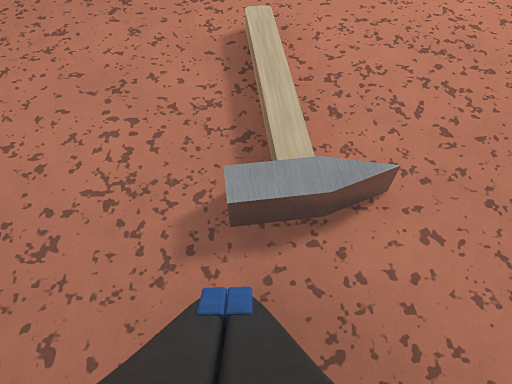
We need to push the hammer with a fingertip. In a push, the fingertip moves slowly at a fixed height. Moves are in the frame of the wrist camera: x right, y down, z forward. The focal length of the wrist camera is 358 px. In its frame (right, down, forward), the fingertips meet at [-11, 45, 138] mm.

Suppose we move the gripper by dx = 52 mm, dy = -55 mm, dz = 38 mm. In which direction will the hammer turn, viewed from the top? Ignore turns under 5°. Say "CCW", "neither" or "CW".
CCW
